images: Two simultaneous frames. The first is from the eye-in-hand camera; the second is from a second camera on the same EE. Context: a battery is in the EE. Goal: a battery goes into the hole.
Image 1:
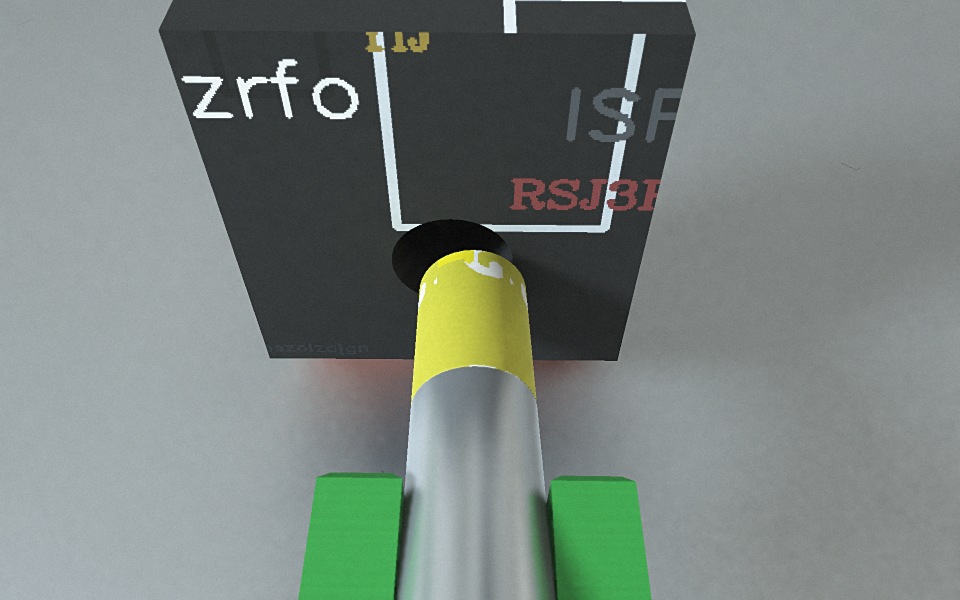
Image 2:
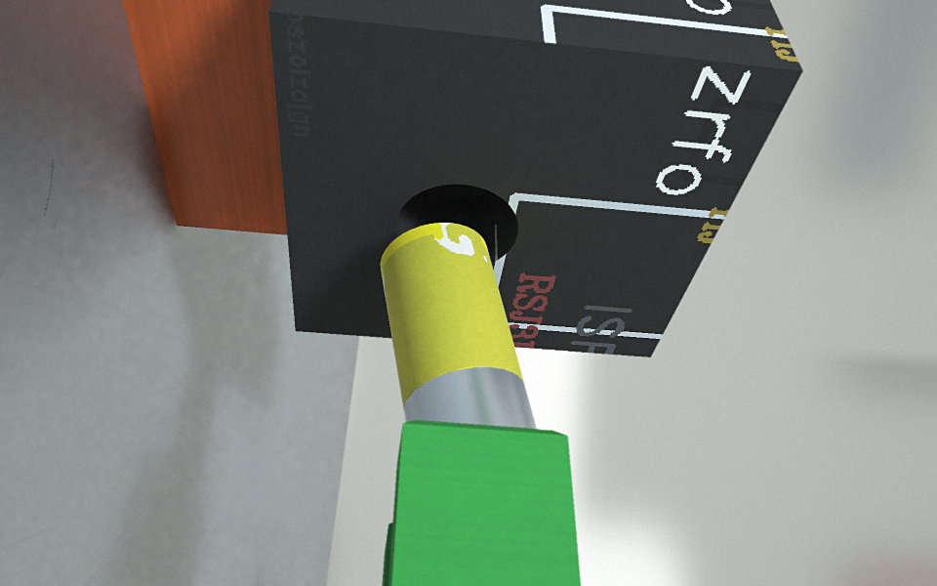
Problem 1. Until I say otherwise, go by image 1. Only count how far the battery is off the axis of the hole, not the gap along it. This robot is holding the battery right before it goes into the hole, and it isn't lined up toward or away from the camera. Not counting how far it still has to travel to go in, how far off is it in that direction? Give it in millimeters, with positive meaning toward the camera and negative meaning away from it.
-3.4 mm
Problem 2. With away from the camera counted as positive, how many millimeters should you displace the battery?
-3.4 mm
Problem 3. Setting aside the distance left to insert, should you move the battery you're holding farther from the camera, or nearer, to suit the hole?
Nearer
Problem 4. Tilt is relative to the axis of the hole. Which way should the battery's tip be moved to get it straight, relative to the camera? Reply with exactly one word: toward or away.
toward
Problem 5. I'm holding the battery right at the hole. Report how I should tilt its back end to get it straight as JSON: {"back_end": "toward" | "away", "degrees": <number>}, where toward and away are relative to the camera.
{"back_end": "away", "degrees": 11}
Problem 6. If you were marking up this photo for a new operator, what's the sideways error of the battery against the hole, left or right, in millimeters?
Right, 3.6 mm
